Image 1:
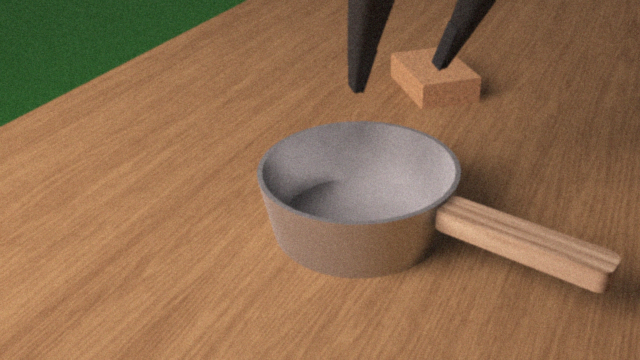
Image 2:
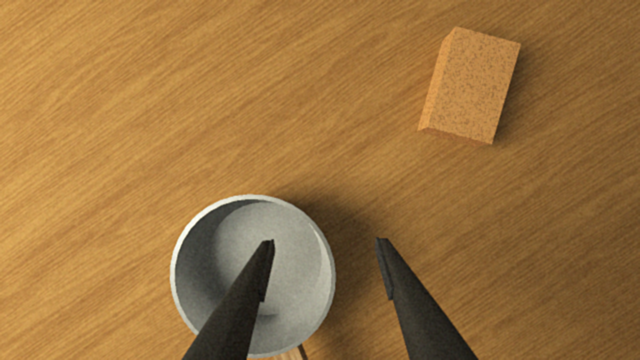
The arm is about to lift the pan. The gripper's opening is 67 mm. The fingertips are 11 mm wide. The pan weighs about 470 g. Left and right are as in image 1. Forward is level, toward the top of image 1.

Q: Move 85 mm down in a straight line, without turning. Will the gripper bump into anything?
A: Yes.
